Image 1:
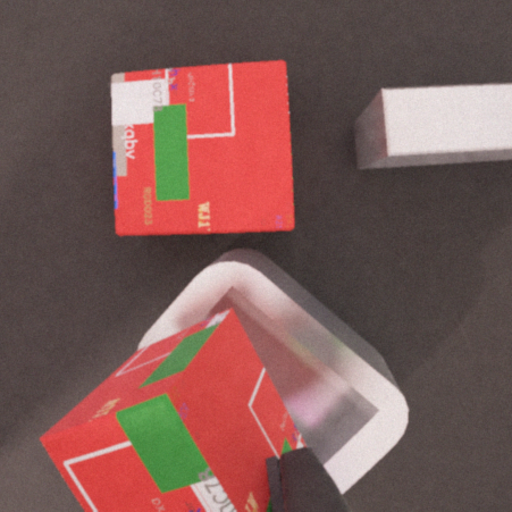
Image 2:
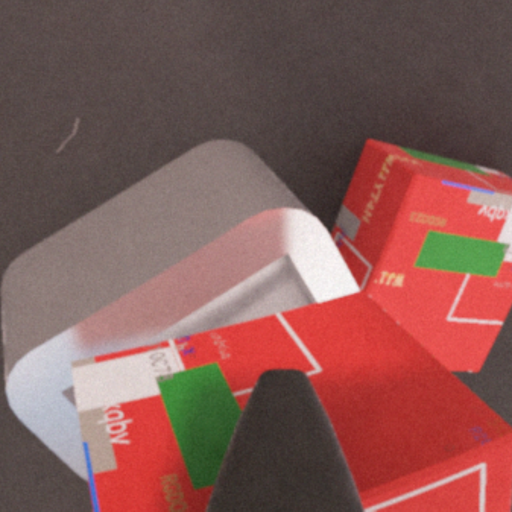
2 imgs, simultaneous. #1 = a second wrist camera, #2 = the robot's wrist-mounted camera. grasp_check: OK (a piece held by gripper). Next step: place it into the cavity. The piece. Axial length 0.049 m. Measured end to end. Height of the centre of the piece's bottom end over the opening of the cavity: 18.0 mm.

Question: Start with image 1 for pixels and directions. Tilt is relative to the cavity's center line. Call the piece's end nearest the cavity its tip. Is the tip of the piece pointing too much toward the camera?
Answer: Yes

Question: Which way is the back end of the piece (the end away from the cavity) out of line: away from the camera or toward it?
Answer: Away from the camera

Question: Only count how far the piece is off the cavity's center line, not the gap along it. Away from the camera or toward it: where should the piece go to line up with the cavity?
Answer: Toward it

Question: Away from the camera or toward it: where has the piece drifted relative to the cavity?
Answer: Away from it

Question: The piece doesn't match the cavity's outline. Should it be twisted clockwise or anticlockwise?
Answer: anticlockwise

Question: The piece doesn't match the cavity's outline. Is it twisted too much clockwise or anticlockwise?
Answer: clockwise

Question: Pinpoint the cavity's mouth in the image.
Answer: [275, 385]

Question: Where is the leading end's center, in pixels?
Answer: [236, 421]

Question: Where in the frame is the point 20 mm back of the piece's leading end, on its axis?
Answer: [217, 462]

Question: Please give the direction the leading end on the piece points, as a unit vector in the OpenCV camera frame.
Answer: [0.25, -0.05, 0.97]

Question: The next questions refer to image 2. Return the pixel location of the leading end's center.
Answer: [231, 385]

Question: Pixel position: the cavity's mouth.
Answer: [205, 367]

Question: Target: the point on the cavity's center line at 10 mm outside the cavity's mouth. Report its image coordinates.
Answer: [219, 396]

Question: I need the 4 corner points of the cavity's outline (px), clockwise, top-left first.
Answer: [60, 392], [288, 252], [339, 337], [131, 464]

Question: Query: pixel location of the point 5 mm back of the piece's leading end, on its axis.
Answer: [239, 399]

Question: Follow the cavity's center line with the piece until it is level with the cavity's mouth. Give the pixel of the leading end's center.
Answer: [204, 331]

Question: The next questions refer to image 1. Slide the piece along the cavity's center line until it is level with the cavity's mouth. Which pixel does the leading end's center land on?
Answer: [243, 395]
